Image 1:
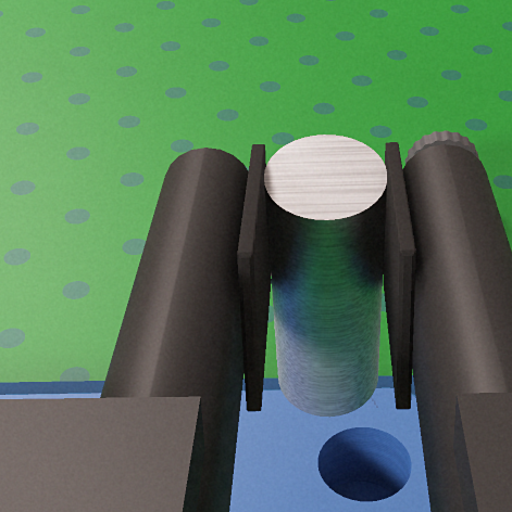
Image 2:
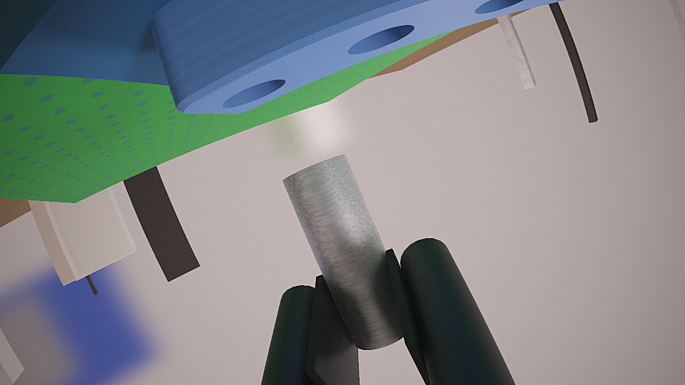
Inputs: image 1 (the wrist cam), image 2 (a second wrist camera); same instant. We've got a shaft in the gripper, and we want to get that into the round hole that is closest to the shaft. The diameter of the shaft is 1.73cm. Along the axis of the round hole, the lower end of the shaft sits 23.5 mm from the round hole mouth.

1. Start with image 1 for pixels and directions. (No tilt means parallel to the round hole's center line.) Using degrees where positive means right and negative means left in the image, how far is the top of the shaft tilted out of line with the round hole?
-2°
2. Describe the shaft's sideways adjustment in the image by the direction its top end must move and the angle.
Right, 2°
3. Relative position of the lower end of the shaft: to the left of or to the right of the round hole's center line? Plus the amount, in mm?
Left, 7.4 mm
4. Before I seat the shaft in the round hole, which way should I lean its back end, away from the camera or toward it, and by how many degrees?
Away from the camera, by 8 degrees.
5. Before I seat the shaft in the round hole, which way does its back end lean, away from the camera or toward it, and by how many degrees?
Toward the camera, by 8 degrees.
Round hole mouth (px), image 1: x=364, y=463
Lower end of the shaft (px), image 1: x=328, y=374
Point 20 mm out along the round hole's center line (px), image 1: x=370, y=389
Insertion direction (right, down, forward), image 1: [-0.03, 0.77, 0.63]
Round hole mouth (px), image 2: x=254, y=94
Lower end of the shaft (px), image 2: x=314, y=167
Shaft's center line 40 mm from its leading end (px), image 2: x=374, y=308
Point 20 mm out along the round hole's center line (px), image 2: x=282, y=165
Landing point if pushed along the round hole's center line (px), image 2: x=280, y=82
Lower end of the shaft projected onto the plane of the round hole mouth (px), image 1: x=324, y=461
